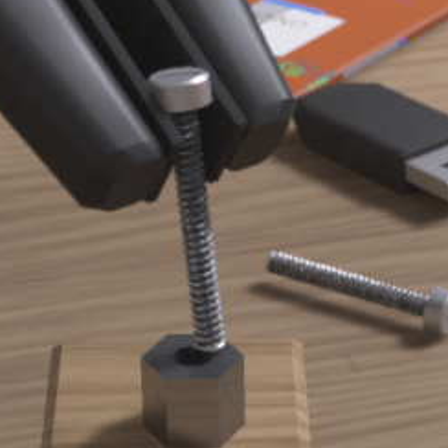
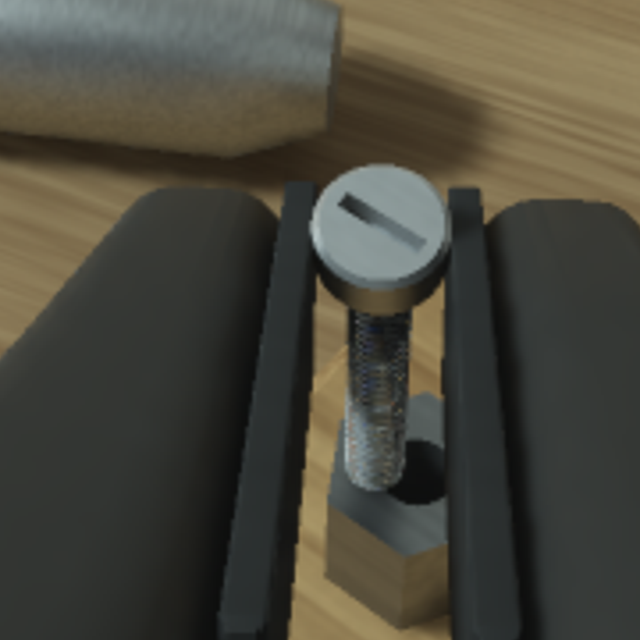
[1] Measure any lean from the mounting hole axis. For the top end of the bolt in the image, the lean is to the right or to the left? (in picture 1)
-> left
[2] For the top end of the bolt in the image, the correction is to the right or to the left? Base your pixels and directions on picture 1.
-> right
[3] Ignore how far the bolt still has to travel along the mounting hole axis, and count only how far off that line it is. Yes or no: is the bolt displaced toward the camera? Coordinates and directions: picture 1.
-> No
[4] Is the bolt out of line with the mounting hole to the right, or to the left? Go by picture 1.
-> right
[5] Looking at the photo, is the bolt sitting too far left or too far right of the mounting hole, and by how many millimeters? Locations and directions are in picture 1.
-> Too far right, 1.8 mm
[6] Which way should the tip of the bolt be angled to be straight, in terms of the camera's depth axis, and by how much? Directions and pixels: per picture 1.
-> Away from the camera, 9°
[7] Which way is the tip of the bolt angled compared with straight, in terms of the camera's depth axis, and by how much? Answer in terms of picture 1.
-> Toward the camera, 9°
